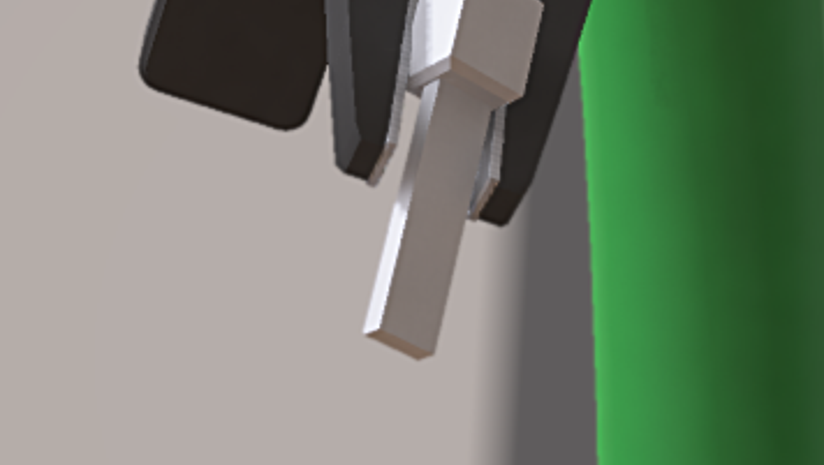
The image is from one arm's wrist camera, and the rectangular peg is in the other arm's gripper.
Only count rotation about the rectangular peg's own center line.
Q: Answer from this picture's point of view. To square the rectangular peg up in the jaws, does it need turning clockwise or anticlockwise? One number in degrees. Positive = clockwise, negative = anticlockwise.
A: -17.7
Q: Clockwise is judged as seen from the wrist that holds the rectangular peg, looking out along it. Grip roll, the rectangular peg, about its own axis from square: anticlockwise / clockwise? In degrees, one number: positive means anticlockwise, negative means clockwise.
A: 17.7
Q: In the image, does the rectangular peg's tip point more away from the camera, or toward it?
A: Toward
